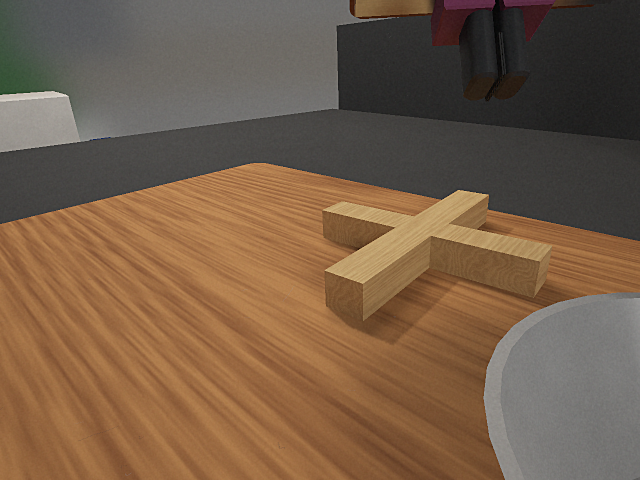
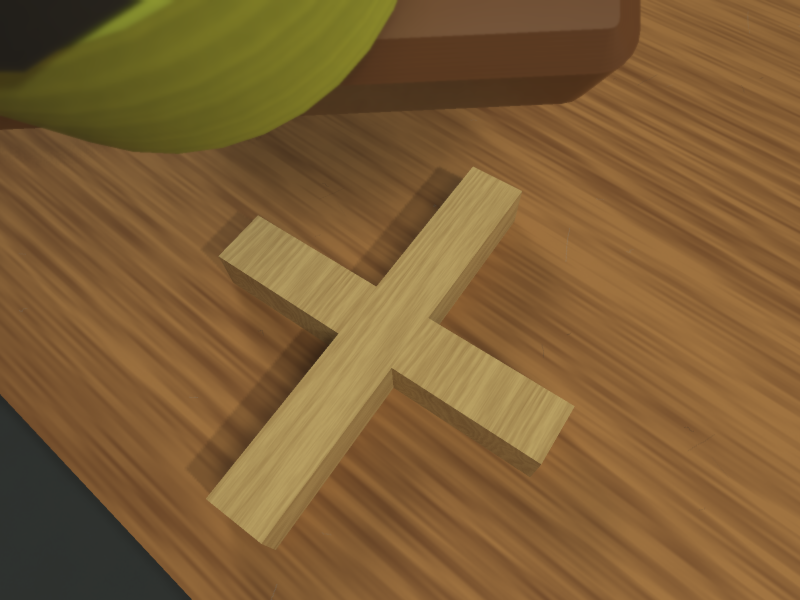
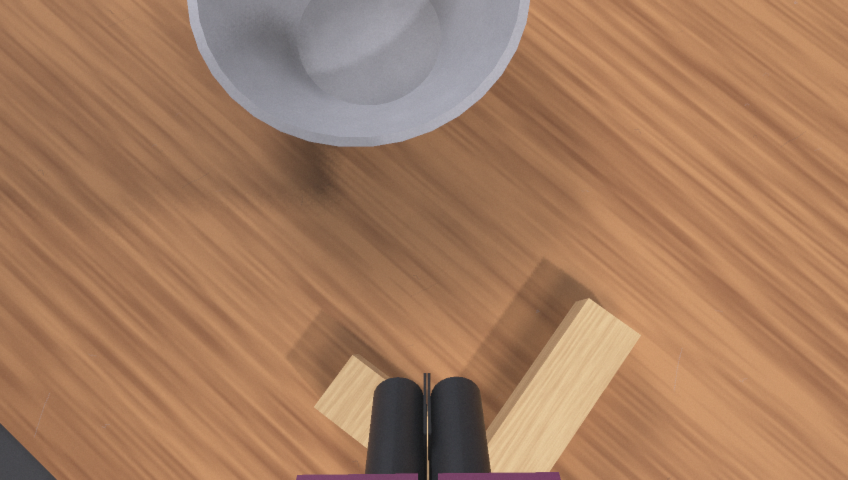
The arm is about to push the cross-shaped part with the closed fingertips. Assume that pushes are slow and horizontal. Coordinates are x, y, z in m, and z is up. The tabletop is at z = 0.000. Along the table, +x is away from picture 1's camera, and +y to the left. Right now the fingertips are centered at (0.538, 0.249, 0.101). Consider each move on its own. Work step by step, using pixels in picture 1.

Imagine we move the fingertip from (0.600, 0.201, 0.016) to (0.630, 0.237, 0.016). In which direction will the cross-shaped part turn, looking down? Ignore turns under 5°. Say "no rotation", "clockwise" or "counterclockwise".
Center of mass: (421, 241)
Path: (518, 216) to (450, 203)
Looking along the push, its line passes 0.060 m right of the center of mass.
Pushing on the right turns it counterclockwise.
Answer: counterclockwise

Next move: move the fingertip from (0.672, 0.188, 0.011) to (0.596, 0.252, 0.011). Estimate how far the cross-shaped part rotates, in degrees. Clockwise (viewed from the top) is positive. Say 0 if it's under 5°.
Center of mass: (421, 241)
Path: (495, 190) to (441, 227)
Looking along the push, its line passes 0.001 m left of the center of mass.
That leaves almost no lever to turn it.
Answer: 0

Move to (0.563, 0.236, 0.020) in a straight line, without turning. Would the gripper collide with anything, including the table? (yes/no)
Path of the gripper's tip: (495, 88) to (483, 234)
Height above the table: 0.101 m to 0.020 m
After 0.080 m, a finger hits the cross-shaped part at (471, 229).
Answer: yes

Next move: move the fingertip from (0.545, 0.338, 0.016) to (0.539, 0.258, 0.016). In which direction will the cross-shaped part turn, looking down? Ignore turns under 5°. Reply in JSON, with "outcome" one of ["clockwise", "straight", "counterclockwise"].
Center of mass: (421, 241)
Path: (307, 261) to (457, 260)
Looking along the push, its line passes 0.038 m right of the center of mass.
Pushing on the right turns it counterclockwise.
Answer: {"outcome": "counterclockwise"}

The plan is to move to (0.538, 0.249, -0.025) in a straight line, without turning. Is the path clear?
Path of the gripper's tip: (495, 88) to (468, 325)
Height above the table: 0.101 m to -0.025 m
After 0.075 m, a finger hits the cross-shaped part at (470, 245).
Answer: No.

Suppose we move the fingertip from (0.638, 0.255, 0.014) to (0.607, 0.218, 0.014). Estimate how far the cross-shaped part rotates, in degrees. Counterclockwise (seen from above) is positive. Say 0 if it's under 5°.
Center of mass: (421, 241)
Path: (422, 203) to (487, 216)
Looking along the push, its line passes 0.055 m left of the center of mass.
Pushing on the left turns it clockwise.
Answer: -27

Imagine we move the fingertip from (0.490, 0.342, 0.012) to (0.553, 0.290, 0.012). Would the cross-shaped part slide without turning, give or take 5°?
Center of mass: (421, 241)
Path: (294, 325) to (393, 257)
The line of the push goes through the center of mass.
That leaves almost no lever to turn it.
Answer: Yes.
